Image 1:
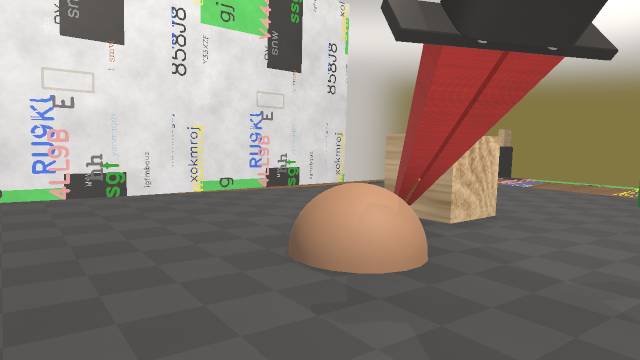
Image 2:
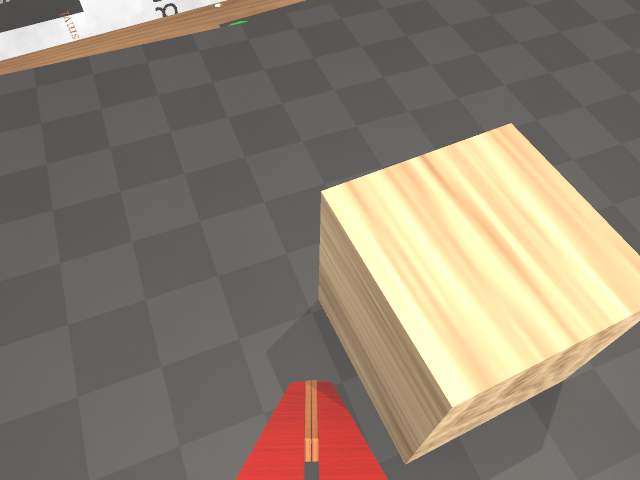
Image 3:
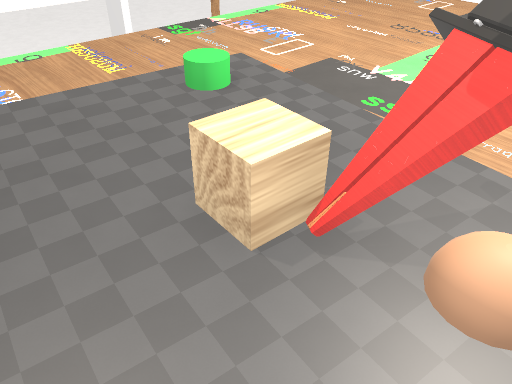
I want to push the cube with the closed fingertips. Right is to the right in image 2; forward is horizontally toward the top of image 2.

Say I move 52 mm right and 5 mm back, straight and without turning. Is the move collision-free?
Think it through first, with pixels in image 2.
Path of the gripper's tip: [311, 389] to [501, 407]
Height above the table: 11 mm to 11 mm
After 13 mm, a finger hits the cube at [379, 387].
Answer: No.

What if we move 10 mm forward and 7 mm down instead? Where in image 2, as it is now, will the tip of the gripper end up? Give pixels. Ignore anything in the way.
[311, 364]

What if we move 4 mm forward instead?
[311, 374]

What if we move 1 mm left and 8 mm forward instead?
[307, 362]
